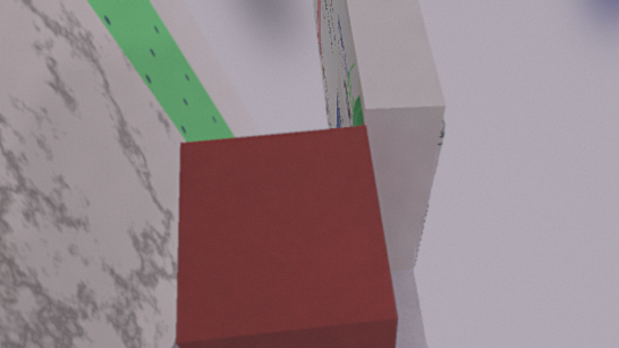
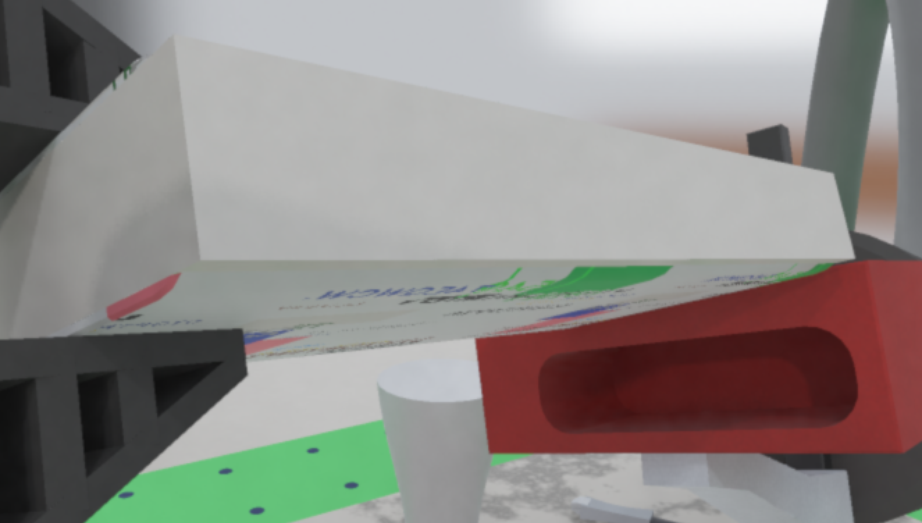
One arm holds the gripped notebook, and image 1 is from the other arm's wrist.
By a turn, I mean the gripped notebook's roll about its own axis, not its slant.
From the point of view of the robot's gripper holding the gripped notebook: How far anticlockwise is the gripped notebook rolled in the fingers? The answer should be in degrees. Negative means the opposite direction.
0
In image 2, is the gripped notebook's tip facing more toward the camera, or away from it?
Away
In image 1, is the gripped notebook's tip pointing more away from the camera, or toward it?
Toward
